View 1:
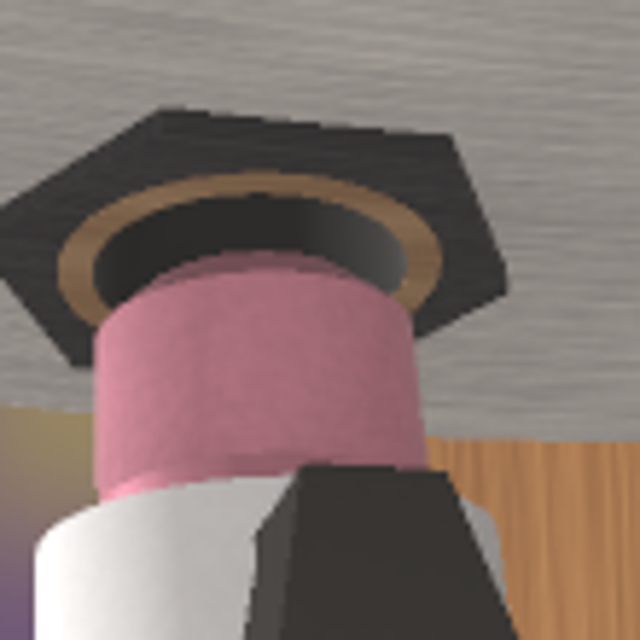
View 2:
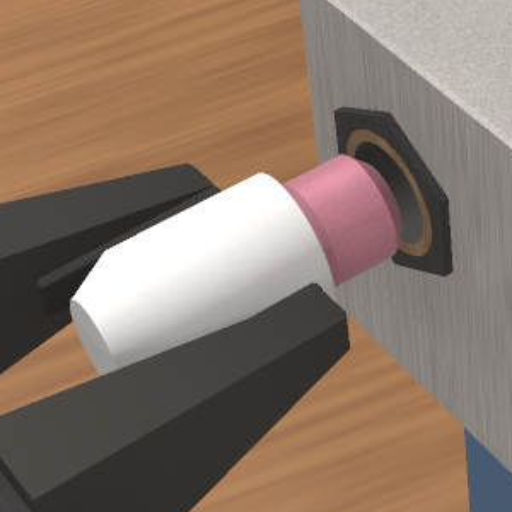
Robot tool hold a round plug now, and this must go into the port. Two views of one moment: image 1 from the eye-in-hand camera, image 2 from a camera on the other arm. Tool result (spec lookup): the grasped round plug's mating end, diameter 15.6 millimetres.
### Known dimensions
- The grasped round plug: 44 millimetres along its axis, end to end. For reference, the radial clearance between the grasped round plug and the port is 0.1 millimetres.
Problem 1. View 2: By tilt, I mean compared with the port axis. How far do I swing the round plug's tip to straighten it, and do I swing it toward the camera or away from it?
3°, away from the camera
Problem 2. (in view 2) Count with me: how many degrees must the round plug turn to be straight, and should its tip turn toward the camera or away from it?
3 degrees, away from the camera.
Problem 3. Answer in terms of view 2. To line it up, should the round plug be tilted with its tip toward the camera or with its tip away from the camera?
Tilt it 3° with its tip away from the camera.
